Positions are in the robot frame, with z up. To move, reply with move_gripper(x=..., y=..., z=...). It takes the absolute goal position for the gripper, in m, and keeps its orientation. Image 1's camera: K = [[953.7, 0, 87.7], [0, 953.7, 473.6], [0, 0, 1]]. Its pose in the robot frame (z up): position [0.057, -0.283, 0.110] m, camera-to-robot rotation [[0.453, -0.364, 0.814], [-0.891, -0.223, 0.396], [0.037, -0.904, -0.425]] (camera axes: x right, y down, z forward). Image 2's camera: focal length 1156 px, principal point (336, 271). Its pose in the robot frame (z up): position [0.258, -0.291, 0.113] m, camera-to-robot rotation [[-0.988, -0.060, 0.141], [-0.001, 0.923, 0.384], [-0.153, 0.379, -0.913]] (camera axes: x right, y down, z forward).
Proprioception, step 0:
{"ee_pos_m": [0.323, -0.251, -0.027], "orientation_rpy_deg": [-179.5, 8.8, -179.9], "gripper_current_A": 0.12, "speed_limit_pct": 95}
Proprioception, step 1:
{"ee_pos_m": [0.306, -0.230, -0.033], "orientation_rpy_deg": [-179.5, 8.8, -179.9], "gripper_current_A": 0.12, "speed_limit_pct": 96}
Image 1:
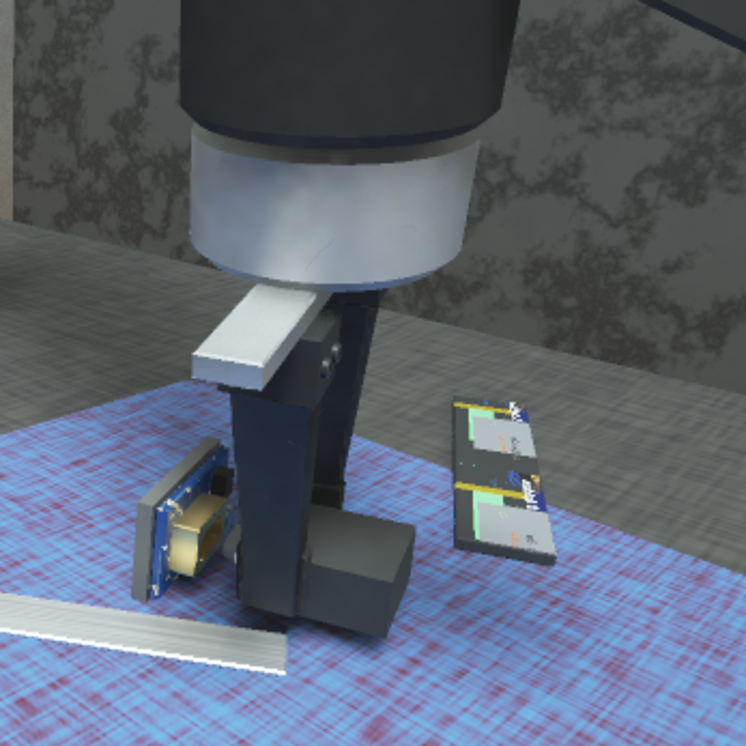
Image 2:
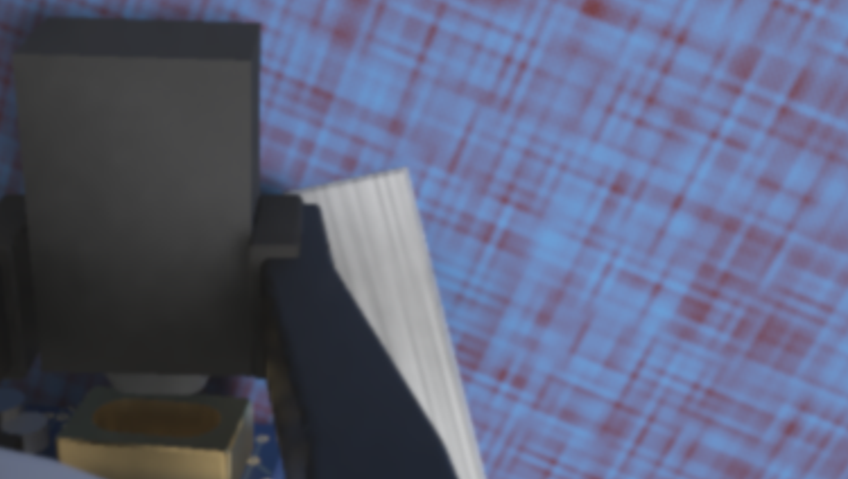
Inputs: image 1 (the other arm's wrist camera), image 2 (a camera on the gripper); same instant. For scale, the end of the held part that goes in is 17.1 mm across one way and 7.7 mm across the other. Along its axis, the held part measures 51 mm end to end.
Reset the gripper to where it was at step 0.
move_gripper(x=0.323, y=-0.251, z=-0.027)
